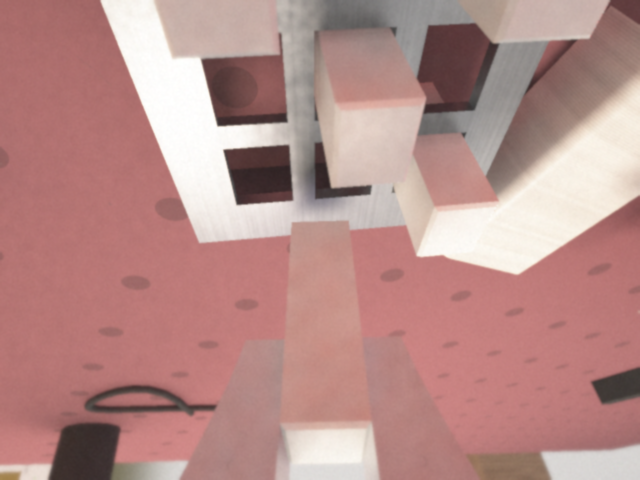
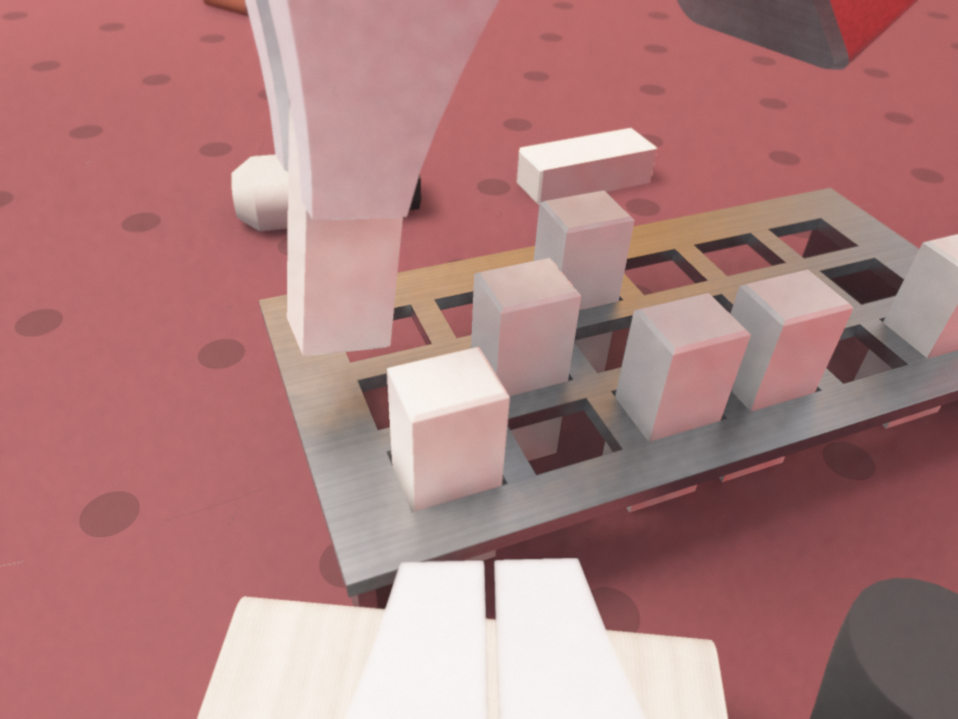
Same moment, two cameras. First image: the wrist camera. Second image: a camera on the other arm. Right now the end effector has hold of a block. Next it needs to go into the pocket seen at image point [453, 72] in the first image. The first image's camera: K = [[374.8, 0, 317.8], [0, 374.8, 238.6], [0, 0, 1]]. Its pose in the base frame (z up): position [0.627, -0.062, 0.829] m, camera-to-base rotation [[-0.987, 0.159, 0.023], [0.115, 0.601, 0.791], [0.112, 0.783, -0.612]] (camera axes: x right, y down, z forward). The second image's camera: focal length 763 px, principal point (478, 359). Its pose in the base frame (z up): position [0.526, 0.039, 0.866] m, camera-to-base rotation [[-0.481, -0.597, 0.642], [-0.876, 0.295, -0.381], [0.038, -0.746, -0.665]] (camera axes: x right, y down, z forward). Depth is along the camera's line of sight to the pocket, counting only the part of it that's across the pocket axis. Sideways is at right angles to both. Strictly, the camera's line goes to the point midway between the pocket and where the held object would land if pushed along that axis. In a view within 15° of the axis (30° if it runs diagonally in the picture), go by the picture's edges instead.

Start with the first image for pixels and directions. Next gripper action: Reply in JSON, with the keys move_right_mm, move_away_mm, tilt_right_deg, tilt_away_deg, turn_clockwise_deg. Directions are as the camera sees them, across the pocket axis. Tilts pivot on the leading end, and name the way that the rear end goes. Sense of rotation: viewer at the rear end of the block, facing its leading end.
{"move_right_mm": 36.2, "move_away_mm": -22.3, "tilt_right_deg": 2, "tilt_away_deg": 10, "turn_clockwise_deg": 1}
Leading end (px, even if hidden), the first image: (320, 244)
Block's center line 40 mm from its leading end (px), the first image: (325, 424)
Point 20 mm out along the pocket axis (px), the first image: (497, 138)
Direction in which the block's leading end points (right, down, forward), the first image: [-0.01, -0.68, 0.73]
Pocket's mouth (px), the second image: (562, 434)
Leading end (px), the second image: (338, 335)
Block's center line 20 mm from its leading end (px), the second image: (343, 232)
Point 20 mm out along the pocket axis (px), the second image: (576, 350)
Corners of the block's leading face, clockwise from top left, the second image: (291, 323), (367, 316), (384, 347), (305, 356)
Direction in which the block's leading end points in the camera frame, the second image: [-0.14, 0.83, 0.54]
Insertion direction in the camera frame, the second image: [-0.04, 0.75, 0.66]
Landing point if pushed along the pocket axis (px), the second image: (343, 383)
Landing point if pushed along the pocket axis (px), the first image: (315, 206)
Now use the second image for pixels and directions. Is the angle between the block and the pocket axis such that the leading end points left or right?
Left
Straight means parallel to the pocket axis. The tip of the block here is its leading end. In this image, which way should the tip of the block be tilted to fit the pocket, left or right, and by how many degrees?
Right, 6 degrees
